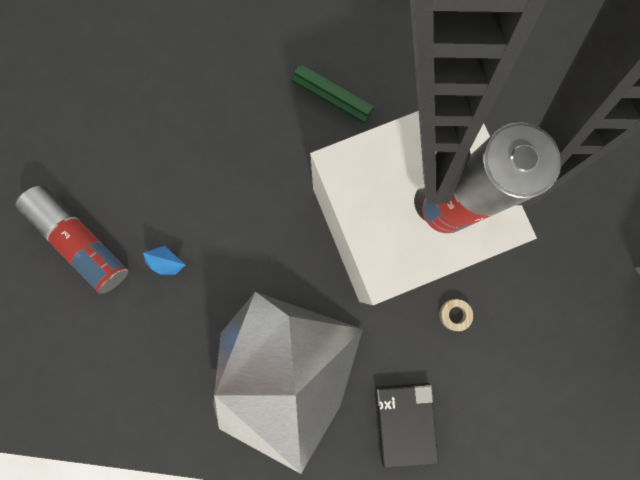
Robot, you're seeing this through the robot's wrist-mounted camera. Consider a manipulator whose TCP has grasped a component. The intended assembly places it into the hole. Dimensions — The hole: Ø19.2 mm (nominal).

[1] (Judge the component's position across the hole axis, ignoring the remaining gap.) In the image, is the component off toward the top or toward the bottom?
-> Bottom
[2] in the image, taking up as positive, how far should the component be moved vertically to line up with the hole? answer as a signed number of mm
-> +6.1 mm
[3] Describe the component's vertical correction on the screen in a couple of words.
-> Move it up
